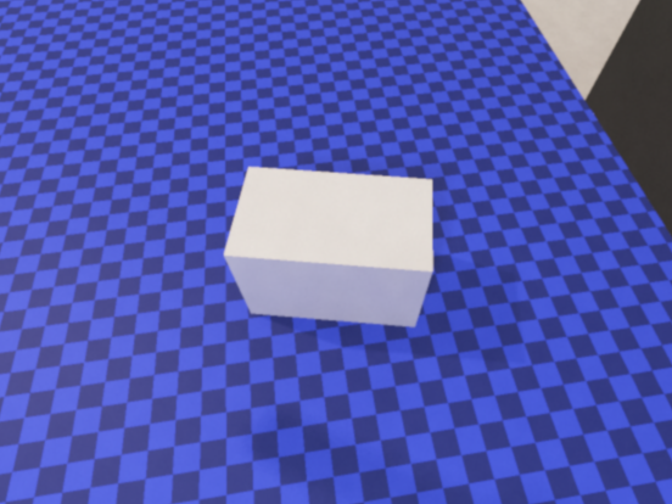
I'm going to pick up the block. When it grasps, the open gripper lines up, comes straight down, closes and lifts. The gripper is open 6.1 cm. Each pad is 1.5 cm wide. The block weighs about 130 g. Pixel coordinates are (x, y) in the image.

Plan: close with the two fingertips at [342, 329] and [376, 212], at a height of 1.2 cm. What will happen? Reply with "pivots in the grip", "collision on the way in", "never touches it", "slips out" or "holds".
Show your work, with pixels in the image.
Way in: clear.
The fingers overlap it by 3.6 cm from their tips.
Width at the pads: 4.3 cm
Once gripped, the pads press on it about 10° from head-on.
Weight: about 130 g
Center of mass: [335, 250], 1.0 cm horizontally from the middle of where it's gripped
The pads can hold that.
Answer: holds
